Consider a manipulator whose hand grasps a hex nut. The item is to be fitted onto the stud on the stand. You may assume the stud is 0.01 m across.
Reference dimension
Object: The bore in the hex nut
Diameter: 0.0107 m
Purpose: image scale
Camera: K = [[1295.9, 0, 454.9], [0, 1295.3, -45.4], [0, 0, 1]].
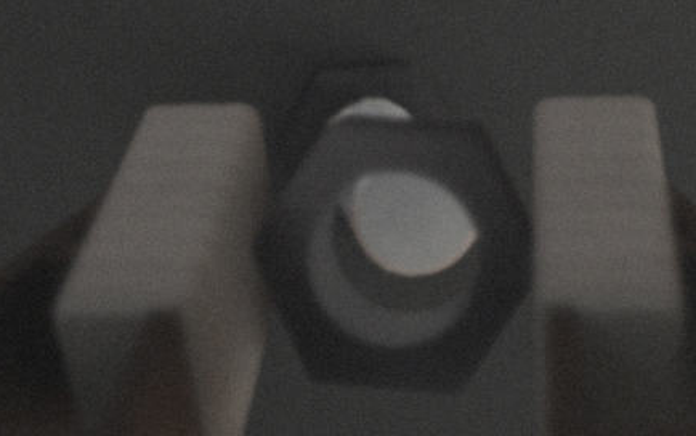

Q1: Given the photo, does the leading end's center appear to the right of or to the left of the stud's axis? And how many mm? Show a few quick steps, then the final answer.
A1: Leading end at (408, 234), stud at (418, 210)
Gap along the axis ≈ 7.0 mm
Pushed straight on, it lands at (395, 214)
Its miss has a component of 22.8 px left
Scale that way ≈ 13.38 px/mm
Offset = 22.8 / 13.38 = 1.7 mm
Answer: 1.7 mm left
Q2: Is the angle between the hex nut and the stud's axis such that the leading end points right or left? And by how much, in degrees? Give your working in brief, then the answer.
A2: Leading end at (408, 234)
10 mm back along its center line: (390, 263)
If it were straight, that would be at (431, 269)
The difference has a component of 40.6 px left
At about 16.24 px/mm, that's 40.6 / 16.24 = 2.5 mm
Its back end leans asin(2.5 / 10) = 14° that way, so its leading end points right
Answer: 14° right
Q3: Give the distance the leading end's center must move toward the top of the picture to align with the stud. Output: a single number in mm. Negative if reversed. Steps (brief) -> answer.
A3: Leading end at (408, 234), stud at (418, 210)
Gap along the axis ≈ 7.0 mm
Pushed straight on, it lands at (395, 214)
Its miss has a component of 3.3 px toward the bottom of the picture
Scale that way ≈ 13.49 px/mm
Offset = 3.3 / 13.49 = 0.2 mm
Answer: 0.2
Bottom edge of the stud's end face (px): (418, 274)
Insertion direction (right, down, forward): [-0.18, 0.00, 0.98]
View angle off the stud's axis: 14°
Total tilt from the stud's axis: 15°
